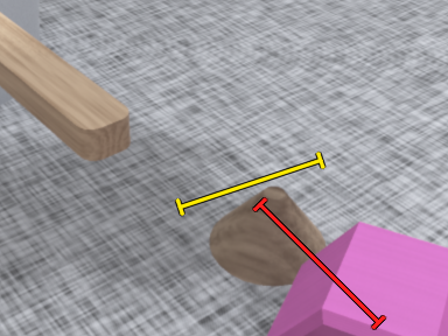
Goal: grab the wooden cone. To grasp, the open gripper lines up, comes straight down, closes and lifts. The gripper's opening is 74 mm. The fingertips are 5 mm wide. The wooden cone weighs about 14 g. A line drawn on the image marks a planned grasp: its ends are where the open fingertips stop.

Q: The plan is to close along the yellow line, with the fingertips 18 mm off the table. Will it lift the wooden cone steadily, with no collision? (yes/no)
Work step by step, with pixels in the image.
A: Open fingertips: (180, 207) and (320, 160)
Way in: clear.
Between the pads: nothing. They close 6 mm to the side of it.
Answer: no
